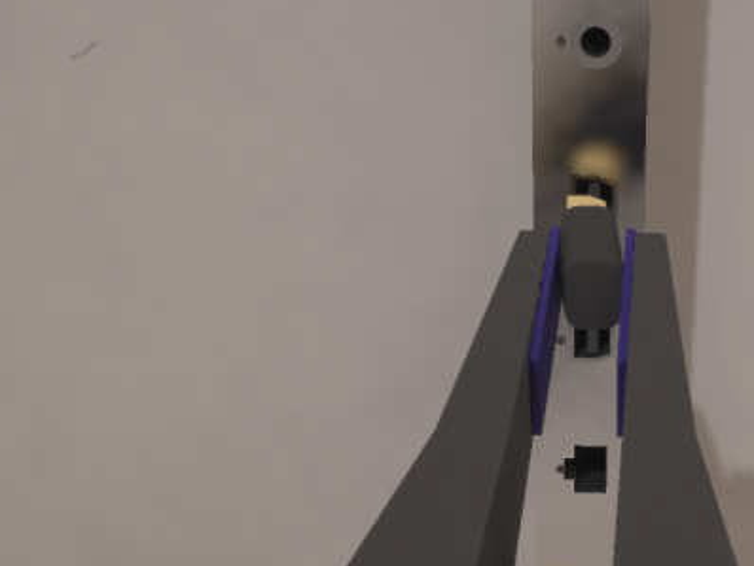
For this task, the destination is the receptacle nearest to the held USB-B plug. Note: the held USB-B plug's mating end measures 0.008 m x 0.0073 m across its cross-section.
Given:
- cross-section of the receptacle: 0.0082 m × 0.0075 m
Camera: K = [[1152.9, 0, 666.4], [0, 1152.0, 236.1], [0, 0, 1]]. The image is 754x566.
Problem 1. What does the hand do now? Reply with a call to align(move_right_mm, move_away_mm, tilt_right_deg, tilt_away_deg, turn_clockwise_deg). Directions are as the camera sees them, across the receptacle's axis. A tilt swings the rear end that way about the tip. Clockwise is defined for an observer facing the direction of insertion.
align(0.9, -0.5, -6, 1, 1)
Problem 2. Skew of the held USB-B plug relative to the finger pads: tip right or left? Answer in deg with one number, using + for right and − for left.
-5.8
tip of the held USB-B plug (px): (586, 215)
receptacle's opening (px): (593, 198)
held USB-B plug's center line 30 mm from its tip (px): (592, 276)
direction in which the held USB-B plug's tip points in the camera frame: [-0.10, -0.36, 0.93]
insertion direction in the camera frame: [0.00, -0.37, 0.93]
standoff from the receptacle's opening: 8 mm
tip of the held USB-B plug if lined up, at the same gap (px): (591, 213)
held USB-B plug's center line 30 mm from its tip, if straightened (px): (574, 276)
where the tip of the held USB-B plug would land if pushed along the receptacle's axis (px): (588, 200)
